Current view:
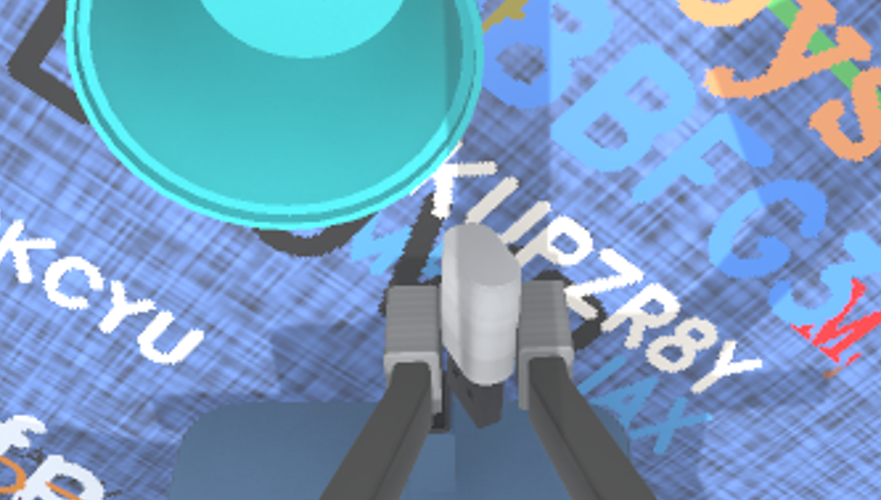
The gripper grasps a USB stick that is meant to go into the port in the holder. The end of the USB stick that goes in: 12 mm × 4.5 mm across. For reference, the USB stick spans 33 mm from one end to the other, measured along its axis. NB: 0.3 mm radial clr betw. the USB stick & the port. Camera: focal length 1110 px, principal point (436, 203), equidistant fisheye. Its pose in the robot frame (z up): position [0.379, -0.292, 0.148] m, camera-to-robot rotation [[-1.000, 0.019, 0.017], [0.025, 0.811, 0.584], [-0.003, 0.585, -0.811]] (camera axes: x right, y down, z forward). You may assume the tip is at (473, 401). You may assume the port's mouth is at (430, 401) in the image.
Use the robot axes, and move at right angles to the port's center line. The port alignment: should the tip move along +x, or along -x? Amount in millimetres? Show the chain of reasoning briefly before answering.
Move right ≈ -7.4 mm, along [-1.00, 0.00, -0.01]
Move farther from the camera ≈ 0.7 mm, along [0.01, 0.00, -1.00]
x: -7.4 × -1.0 + 0.7 × 0.01 = 7.4 mm
Final answer: 7.4 mm +x
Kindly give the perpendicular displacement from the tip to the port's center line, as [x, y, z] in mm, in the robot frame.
[7.4, 0.0, -0.6]
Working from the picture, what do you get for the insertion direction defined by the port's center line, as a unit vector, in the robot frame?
[0.00, 1.00, 0.00]
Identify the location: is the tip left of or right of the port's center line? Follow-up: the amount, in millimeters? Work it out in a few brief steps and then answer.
Tip at (473, 401), port at (430, 401)
Gap along the axis ≈ 0.5 mm
Pushed straight in, it lands at (473, 403)
Its miss has a component of 43.2 px right
Scale that way ≈ 5.87 px/mm
Offset = 43.2 / 5.87 = 7.4 mm
Final answer: 7.4 mm right
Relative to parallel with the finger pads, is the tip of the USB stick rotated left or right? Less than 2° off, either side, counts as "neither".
left
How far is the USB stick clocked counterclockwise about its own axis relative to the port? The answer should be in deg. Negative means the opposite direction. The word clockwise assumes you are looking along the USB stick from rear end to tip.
26
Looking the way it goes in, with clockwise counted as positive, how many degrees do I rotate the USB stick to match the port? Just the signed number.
+26
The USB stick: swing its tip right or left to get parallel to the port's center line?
right
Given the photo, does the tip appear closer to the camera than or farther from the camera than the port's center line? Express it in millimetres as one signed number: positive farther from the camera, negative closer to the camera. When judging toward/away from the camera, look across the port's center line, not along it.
-0.7
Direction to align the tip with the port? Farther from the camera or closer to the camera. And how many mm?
0.7 mm farther
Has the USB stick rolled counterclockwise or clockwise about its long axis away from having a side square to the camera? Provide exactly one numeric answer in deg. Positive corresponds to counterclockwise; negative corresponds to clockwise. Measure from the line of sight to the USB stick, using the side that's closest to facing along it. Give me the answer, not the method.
29
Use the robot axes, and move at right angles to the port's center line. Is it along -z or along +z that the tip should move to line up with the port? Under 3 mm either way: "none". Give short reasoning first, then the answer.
Move right ≈ -7.4 mm, along [-1.00, 0.00, -0.01]
Move farther from the camera ≈ 0.7 mm, along [0.01, 0.00, -1.00]
z: -7.4 × -0.01 + 0.7 × -1.0 = -0.6 mm
Final answer: none
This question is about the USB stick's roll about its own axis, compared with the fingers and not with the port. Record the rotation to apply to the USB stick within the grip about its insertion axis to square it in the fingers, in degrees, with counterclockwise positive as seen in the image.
-26°
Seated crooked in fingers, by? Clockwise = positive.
-26°
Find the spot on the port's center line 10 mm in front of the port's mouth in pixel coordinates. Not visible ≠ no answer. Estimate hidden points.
(428, 359)
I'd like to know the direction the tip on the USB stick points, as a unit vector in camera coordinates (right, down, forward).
[-0.01, 0.79, 0.62]
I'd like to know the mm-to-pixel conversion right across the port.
5.9
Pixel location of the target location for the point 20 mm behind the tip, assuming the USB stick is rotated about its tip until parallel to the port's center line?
(473, 314)
